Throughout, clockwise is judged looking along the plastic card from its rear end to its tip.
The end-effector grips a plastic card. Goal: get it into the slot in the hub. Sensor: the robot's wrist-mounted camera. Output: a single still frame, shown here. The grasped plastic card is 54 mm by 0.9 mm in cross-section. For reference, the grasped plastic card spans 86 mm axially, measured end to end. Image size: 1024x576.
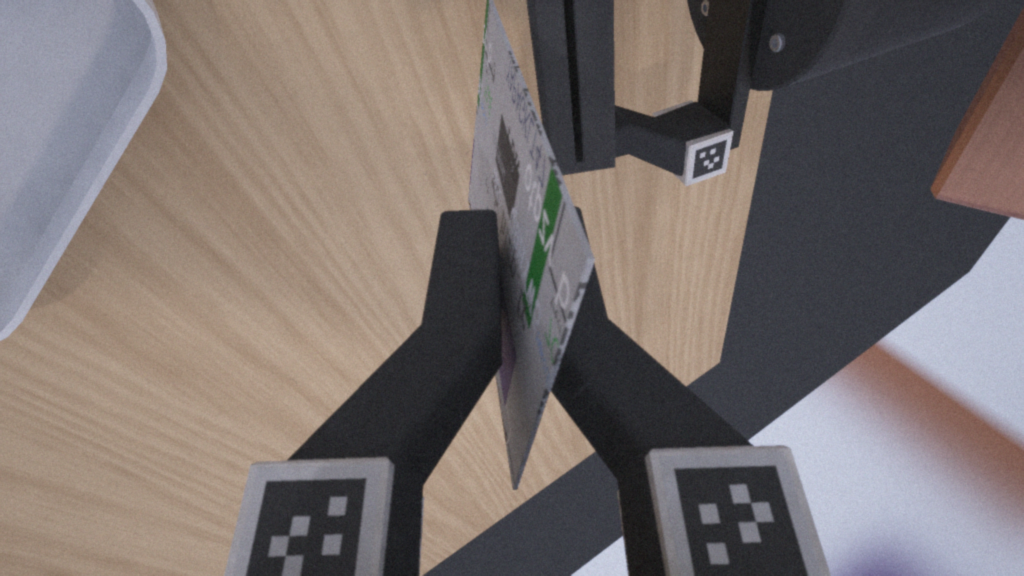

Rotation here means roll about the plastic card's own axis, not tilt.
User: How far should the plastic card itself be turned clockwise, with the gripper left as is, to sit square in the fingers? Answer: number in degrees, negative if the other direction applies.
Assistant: -9
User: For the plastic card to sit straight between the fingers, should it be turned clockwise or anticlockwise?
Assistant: anticlockwise
